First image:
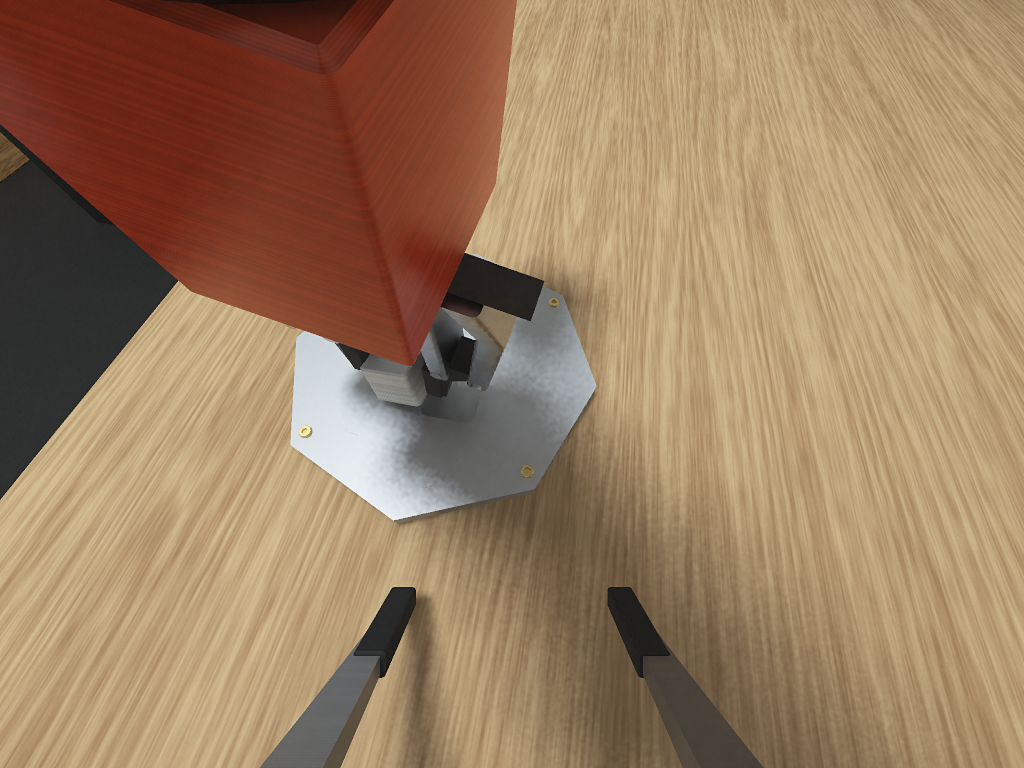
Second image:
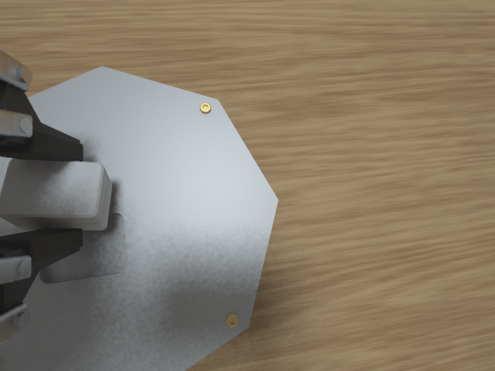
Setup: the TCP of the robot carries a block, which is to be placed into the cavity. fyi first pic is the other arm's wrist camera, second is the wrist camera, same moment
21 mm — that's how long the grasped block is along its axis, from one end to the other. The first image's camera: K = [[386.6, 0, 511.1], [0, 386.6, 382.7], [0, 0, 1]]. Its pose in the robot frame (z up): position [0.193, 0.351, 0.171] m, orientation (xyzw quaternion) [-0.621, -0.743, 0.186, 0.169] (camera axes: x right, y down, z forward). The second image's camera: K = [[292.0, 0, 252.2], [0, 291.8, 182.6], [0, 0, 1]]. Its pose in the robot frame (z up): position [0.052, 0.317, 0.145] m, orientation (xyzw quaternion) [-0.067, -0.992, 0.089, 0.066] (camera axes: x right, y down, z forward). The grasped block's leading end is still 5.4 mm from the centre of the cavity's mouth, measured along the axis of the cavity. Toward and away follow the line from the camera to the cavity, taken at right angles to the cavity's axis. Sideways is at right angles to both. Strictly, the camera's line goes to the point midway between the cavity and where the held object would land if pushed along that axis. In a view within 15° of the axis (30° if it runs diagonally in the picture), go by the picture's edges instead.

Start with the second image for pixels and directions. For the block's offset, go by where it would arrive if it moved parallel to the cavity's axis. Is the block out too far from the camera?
Yes
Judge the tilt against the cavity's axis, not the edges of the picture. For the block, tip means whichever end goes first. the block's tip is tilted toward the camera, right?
no
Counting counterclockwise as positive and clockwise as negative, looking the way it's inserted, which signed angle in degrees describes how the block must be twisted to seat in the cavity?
7°
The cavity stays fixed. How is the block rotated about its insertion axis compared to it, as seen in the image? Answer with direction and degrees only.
clockwise 7 degrees
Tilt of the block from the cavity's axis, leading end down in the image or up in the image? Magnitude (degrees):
Down, 13°
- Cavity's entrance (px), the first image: (454, 385)
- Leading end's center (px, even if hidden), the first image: (414, 378)
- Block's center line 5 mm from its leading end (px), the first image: (410, 370)
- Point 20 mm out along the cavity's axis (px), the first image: (449, 363)
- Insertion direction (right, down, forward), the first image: [-0.02, 0.49, 0.87]
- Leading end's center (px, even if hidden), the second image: (69, 204)
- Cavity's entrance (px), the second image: (83, 247)
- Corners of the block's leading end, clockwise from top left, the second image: (34, 180), (111, 183), (105, 228), (23, 228)
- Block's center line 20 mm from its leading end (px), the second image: (53, 187)
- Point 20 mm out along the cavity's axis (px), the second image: (58, 248)
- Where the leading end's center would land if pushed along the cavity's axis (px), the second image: (75, 206)
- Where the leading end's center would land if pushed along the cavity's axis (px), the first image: (416, 383)
